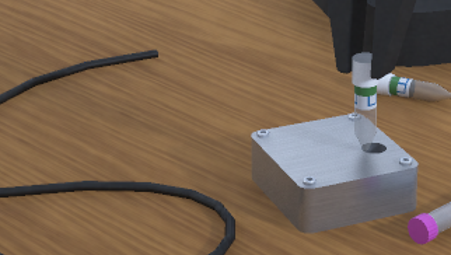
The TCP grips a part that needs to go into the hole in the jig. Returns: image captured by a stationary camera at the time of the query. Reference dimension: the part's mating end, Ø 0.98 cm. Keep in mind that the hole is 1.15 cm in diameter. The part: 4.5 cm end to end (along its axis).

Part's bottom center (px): (365, 149)
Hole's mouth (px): (373, 148)
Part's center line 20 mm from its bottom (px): (365, 109)
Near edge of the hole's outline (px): (373, 153)
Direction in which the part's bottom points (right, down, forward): [0.00, 0.90, 0.43]
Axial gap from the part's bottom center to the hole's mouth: 1.0 mm
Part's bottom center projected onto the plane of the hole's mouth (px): (365, 151)
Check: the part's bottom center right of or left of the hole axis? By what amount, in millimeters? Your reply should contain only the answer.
Left, 3.8 mm
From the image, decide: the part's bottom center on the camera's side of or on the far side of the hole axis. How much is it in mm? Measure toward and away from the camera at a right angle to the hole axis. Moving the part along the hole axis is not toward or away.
Camera's side, 3.7 mm
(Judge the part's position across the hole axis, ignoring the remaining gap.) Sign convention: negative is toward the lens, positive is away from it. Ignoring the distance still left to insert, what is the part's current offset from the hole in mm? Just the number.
-3.7
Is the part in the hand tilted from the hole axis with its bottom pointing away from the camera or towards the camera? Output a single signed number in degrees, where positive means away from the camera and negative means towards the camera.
1
